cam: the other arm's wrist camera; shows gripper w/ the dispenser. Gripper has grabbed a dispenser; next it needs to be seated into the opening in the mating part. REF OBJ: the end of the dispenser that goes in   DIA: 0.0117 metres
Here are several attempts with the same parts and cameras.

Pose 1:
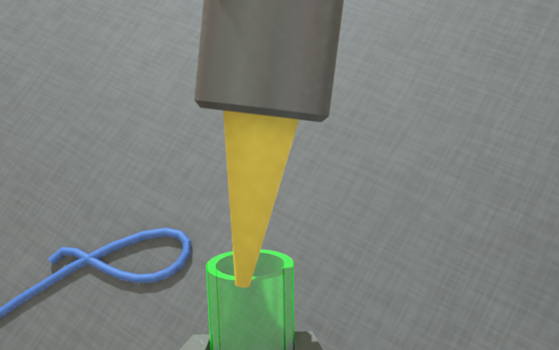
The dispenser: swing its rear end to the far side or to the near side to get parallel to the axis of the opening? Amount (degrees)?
Near side, 5°
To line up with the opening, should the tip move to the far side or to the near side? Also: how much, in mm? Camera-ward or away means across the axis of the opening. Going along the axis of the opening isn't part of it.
Far side, 10 mm
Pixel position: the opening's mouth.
(250, 263)
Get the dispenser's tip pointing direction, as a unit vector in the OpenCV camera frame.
[-0.12, 0.98, 0.14]

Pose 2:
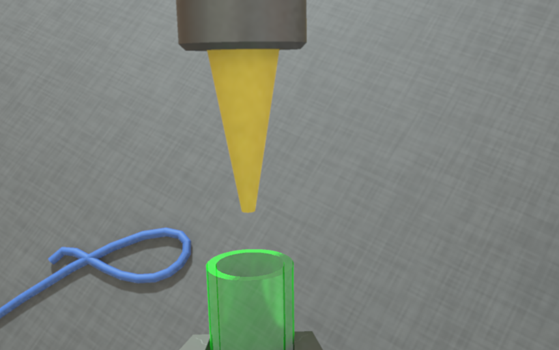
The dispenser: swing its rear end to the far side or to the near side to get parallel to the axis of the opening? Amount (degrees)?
0°
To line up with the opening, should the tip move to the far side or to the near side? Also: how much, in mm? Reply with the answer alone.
0 mm
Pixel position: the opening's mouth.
(250, 263)
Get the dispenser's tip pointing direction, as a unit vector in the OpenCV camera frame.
[0.01, 0.97, 0.24]

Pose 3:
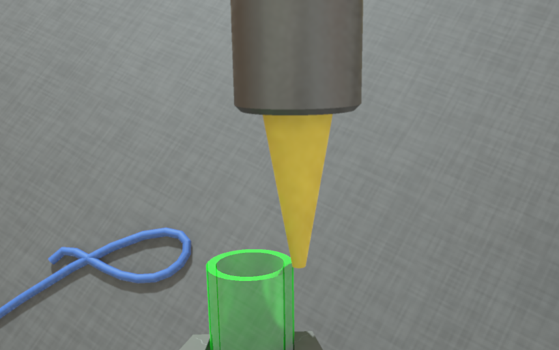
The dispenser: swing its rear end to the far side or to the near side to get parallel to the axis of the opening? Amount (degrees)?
0°
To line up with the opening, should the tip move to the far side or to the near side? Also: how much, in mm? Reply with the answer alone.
Far side, 2 mm
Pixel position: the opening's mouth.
(250, 263)
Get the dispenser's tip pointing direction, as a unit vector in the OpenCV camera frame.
[0.01, 0.97, 0.24]

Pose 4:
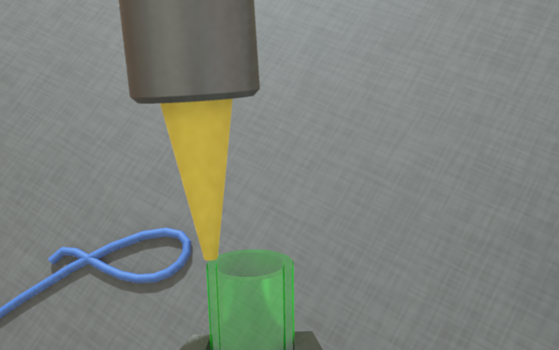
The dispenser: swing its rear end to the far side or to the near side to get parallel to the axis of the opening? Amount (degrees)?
Near side, 1°
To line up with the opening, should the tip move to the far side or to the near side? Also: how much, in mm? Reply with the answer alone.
Far side, 2 mm
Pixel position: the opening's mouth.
(250, 263)
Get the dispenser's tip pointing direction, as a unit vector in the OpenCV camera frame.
[0.06, 0.97, 0.22]

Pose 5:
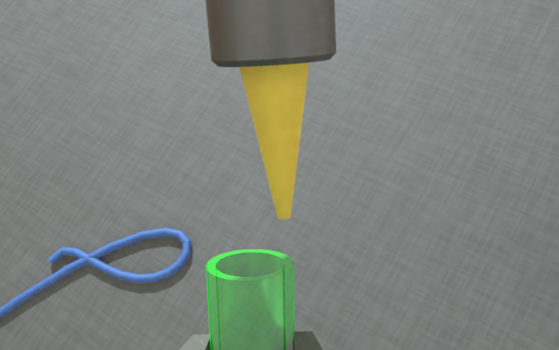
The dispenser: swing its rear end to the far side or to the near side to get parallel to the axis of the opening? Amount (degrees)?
Far side, 2°
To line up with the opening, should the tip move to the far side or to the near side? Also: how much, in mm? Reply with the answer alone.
Near side, 2 mm
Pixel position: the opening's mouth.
(250, 263)
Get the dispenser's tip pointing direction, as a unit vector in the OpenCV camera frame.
[0.06, 0.96, 0.28]

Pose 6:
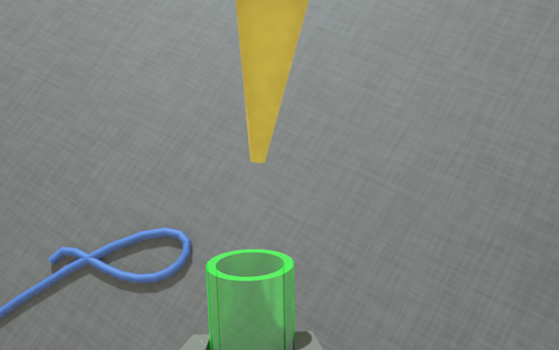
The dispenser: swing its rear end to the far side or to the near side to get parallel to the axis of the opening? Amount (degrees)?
Far side, 3°
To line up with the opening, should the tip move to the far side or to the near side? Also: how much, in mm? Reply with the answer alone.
Far side, 5 mm
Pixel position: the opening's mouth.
(250, 263)
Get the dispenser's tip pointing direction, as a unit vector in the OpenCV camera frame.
[-0.10, 0.96, 0.28]

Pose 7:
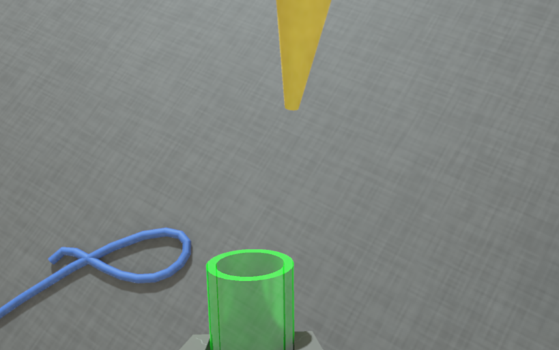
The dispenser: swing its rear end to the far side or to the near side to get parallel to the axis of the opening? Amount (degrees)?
Far side, 16°
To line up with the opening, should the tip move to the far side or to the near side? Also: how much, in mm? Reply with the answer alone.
Near side, 1 mm
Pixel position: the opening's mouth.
(250, 263)
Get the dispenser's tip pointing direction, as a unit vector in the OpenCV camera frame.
[-0.09, 0.87, 0.49]

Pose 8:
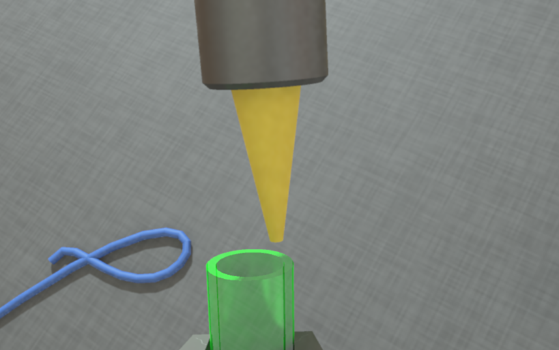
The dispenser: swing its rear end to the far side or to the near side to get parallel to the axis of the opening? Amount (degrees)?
Far side, 1°
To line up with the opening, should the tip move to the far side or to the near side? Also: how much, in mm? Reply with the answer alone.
0 mm
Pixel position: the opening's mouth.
(250, 263)
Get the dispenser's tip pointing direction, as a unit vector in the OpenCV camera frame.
[0.06, 0.96, 0.26]
